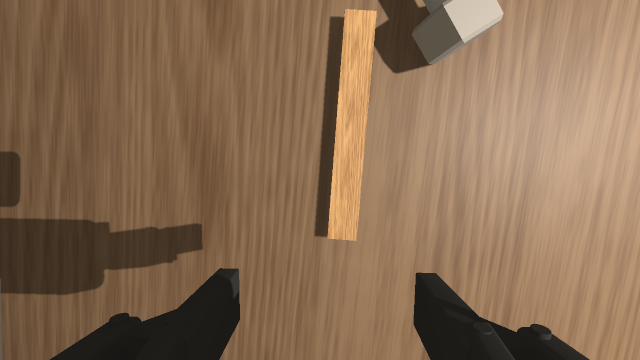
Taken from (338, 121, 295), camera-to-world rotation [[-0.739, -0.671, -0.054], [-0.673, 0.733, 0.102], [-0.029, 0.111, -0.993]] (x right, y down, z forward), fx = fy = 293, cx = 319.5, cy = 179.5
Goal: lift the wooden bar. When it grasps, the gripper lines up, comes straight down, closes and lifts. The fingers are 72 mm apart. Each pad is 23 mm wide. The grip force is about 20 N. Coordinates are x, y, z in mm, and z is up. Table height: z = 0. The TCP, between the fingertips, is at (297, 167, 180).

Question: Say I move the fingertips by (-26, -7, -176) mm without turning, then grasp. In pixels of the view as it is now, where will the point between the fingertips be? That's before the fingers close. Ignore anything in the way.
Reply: (350, 220)

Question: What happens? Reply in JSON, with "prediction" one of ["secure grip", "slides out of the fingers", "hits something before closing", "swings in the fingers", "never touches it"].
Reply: {"prediction": "slides out of the fingers"}

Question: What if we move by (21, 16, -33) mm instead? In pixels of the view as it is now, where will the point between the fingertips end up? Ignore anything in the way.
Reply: (276, 261)

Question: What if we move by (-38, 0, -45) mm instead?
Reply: (376, 300)

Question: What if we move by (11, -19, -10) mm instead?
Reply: (338, 239)
